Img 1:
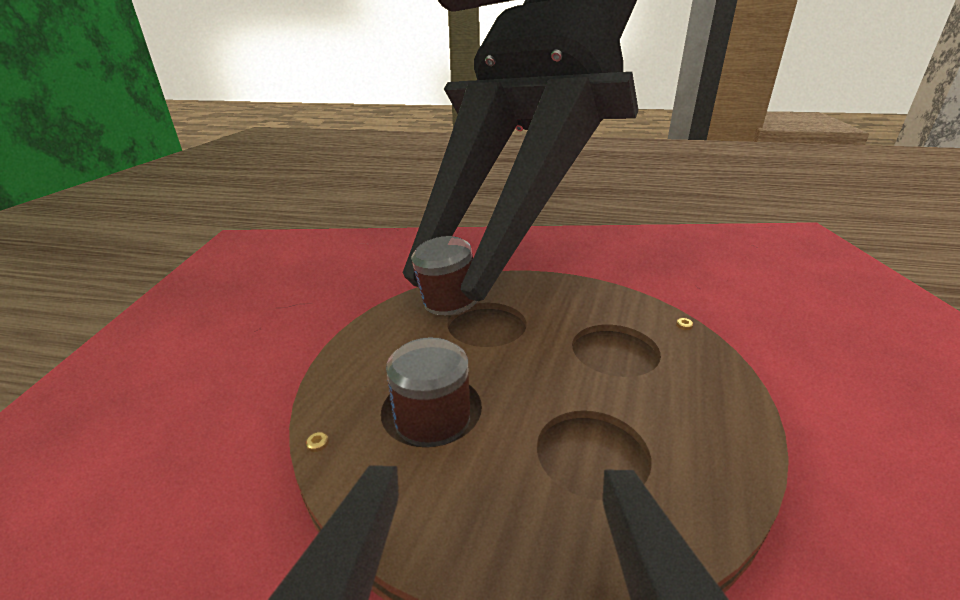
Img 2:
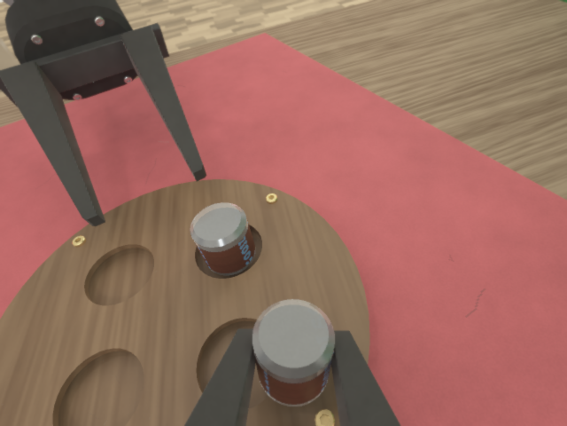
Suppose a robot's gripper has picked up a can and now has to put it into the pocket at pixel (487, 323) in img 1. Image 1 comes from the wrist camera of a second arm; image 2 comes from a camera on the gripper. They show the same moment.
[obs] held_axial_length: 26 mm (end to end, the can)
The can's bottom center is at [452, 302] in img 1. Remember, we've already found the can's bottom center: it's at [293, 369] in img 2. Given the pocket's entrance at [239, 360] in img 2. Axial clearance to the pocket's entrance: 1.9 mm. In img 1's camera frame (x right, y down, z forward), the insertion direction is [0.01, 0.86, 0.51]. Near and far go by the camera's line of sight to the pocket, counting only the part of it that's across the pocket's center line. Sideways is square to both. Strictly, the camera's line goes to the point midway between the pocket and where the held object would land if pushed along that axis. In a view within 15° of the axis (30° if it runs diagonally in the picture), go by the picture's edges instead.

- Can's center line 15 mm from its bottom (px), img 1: [445, 272]
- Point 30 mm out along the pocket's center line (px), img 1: [486, 256]
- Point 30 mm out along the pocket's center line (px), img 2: [217, 329]
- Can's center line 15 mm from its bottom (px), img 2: [293, 349]
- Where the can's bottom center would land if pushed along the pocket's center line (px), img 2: [293, 370]
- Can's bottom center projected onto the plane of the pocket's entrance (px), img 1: [452, 305]
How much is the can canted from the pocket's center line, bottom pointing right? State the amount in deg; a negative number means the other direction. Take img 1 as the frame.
8
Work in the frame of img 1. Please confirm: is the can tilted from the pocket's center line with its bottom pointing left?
No
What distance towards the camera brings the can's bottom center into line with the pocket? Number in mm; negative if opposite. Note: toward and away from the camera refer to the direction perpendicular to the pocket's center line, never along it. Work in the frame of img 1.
14
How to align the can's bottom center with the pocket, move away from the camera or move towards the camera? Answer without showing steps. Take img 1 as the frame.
Towards
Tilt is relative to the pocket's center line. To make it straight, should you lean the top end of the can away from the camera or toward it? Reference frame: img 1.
away
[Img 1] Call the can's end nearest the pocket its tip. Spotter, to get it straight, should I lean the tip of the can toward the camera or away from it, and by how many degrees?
Toward the camera, 2°
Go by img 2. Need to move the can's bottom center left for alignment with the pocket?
Yes
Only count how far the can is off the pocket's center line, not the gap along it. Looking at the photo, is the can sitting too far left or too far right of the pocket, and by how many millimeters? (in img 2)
Too far right, 15 mm
